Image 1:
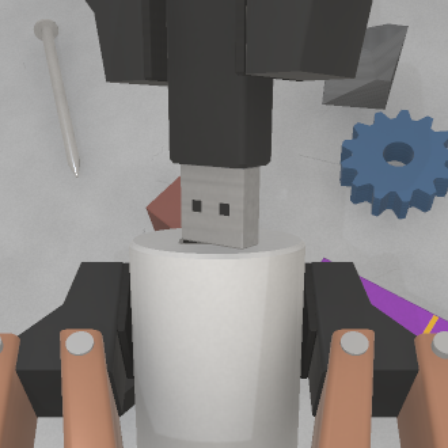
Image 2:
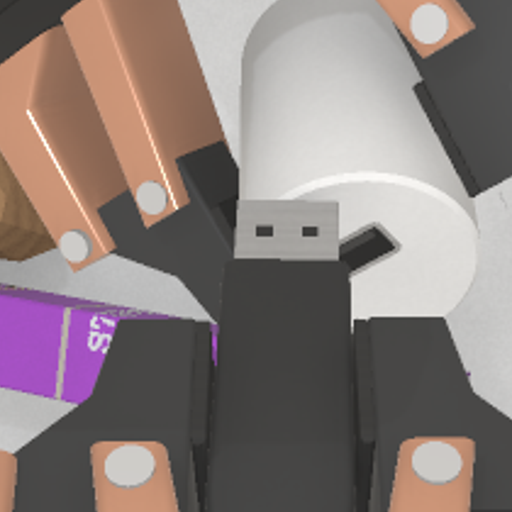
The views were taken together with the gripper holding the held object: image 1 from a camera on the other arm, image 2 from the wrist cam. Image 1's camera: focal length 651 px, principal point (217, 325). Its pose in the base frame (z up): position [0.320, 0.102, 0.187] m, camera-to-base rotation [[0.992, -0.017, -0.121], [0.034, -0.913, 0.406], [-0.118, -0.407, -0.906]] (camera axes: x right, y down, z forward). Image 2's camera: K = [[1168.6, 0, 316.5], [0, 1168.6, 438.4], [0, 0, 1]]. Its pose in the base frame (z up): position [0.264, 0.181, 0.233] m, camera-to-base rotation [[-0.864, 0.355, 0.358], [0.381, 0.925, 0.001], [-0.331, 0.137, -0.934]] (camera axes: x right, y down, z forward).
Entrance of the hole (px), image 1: (218, 241)
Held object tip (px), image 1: (219, 242)
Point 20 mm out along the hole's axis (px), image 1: (218, 121)
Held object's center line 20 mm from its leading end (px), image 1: (219, 107)
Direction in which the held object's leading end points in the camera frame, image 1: [0.00, 0.94, 0.33]
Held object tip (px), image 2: (288, 213)
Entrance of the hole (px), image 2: (345, 258)
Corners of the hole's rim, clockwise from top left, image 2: (295, 269), (375, 225), (396, 248), (318, 289)
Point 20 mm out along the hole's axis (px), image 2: (353, 380)
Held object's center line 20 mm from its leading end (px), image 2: (285, 335)
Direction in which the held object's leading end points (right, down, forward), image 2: [0.00, -0.79, 0.62]
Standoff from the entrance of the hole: 1.8 mm
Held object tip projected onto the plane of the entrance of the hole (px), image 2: (288, 203)
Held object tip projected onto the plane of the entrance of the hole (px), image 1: (219, 253)
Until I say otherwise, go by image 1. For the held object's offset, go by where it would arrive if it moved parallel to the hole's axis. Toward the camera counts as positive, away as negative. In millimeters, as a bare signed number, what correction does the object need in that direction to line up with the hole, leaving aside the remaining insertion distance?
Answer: -12.1
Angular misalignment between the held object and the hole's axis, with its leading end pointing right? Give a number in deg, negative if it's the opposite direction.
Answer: 0
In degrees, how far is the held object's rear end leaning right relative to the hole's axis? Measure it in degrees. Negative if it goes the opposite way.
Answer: 0
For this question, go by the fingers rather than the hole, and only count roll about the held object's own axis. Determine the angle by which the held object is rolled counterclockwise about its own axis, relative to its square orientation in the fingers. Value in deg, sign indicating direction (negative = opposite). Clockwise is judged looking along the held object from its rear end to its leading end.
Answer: 0
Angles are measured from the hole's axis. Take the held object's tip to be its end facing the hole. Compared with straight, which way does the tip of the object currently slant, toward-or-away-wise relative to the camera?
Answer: Away from the camera
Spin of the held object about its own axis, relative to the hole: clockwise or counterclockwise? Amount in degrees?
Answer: 37° clockwise
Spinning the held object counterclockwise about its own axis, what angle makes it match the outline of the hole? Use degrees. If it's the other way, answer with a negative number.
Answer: 37
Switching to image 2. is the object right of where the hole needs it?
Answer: no
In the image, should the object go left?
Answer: No
